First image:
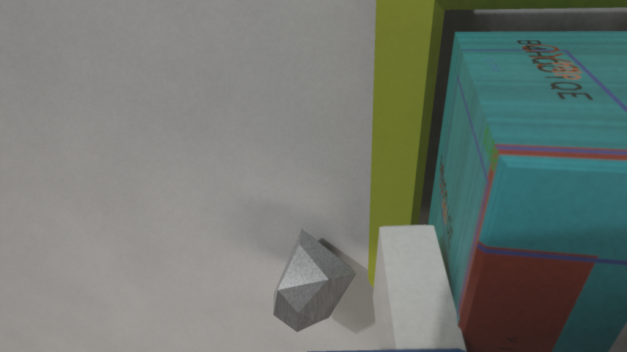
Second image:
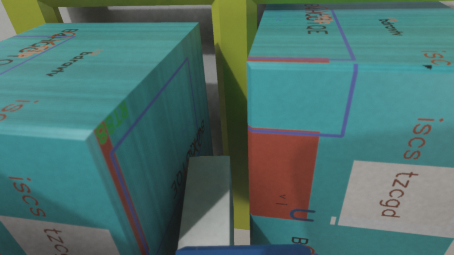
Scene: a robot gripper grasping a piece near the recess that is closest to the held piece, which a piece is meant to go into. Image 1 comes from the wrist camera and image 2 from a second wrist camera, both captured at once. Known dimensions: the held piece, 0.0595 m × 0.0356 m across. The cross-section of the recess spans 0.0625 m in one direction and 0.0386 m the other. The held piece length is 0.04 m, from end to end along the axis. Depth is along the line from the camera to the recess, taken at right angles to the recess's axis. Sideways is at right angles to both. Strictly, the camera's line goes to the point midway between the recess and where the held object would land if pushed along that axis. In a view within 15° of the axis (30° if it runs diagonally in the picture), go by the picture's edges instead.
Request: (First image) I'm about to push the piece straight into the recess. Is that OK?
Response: Yes. It's lined up and straight, so slide it straight in.
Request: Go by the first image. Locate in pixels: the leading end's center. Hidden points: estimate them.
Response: (526, 183)
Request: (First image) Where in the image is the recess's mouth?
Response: (523, 173)
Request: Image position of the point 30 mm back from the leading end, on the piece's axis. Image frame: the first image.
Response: (578, 308)
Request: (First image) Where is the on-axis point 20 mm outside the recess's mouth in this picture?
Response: (552, 240)
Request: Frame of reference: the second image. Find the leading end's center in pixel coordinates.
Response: (149, 133)
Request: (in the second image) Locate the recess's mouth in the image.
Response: (152, 125)
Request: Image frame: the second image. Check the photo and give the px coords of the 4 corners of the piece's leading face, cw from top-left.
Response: (53, 25), (197, 24), (217, 209), (120, 199)
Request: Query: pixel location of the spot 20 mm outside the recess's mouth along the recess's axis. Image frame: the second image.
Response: (118, 174)
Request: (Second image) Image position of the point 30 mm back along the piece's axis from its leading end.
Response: (86, 223)
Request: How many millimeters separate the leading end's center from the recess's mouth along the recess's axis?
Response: 2.8 mm
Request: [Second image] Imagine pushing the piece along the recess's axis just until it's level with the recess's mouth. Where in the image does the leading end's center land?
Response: (153, 127)
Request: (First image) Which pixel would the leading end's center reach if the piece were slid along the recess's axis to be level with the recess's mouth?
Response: (523, 176)
